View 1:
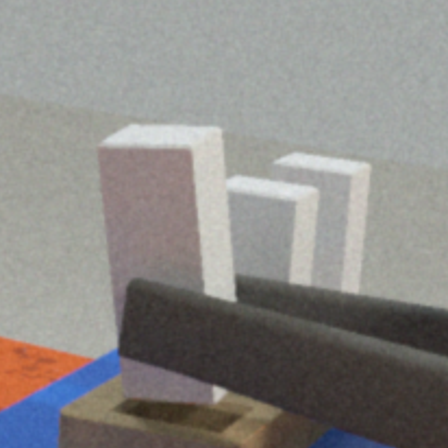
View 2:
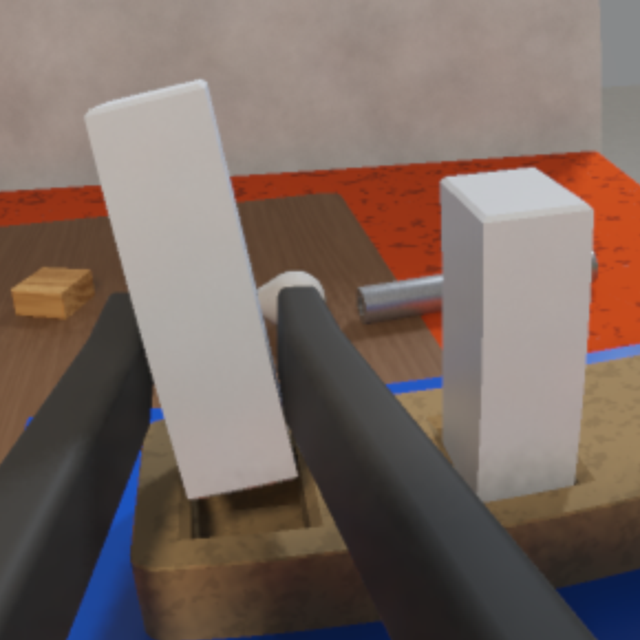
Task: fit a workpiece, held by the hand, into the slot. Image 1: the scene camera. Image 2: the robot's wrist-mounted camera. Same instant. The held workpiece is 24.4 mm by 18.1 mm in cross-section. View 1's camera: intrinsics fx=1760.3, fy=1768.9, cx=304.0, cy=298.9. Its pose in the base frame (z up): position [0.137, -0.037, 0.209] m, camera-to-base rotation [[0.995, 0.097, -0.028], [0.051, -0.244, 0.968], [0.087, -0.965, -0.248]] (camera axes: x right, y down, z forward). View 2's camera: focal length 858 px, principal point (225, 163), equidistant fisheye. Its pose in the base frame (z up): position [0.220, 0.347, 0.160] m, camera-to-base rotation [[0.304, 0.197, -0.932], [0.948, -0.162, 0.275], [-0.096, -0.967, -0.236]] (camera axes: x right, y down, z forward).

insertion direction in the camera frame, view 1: [-0.09, 0.96, 0.25]
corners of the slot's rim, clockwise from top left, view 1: (117, 410), (151, 389), (246, 408), (216, 429)
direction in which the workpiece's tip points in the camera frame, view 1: [0.07, 0.94, 0.33]
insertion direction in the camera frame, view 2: [0.10, 0.97, 0.24]
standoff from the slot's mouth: 5 mm
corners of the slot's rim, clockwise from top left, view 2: (191, 448), (295, 438), (310, 520), (189, 532)

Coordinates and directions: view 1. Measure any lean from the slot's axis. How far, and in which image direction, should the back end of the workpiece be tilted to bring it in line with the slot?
8.9° to the right
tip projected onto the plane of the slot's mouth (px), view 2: (244, 482)
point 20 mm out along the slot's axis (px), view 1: (188, 331)
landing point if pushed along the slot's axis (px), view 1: (182, 409)

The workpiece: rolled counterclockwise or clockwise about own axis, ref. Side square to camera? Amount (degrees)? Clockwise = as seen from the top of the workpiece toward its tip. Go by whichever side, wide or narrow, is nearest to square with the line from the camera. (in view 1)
clockwise, 25.1°
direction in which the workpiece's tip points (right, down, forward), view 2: [0.23, 0.97, 0.12]
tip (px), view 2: (241, 459)
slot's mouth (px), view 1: (182, 409)
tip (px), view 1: (183, 389)
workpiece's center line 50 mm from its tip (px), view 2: (171, 184)
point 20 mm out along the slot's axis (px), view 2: (236, 386)
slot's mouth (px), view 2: (246, 482)

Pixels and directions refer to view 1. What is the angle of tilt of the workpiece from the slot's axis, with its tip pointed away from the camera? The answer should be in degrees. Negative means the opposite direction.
4.8

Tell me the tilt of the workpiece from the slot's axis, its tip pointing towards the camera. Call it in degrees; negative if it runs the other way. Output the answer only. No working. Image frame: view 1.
-4.8
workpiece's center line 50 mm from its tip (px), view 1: (165, 195)

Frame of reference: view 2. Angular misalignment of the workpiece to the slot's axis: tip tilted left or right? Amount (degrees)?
right, 7.6°
